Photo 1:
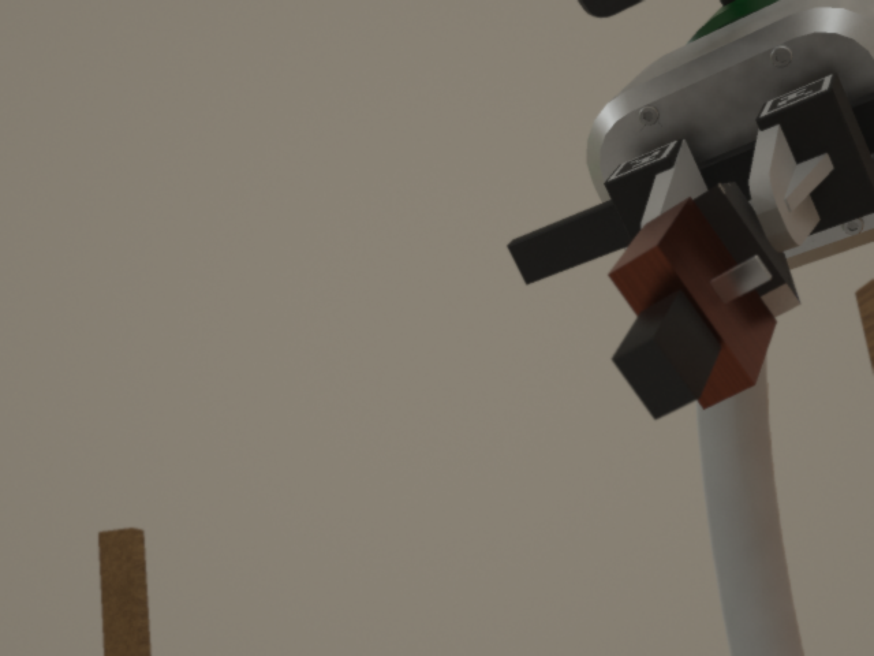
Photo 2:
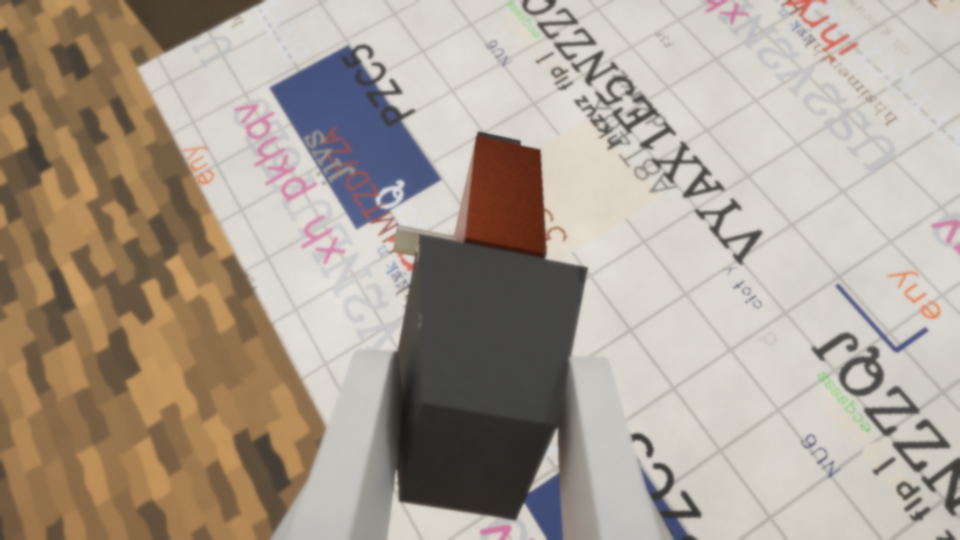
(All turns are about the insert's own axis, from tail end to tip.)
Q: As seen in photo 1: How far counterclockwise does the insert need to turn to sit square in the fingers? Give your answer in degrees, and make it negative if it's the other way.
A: -11
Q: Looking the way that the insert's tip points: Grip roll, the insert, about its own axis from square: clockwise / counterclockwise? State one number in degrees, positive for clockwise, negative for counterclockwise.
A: 11
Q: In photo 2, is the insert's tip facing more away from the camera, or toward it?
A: away
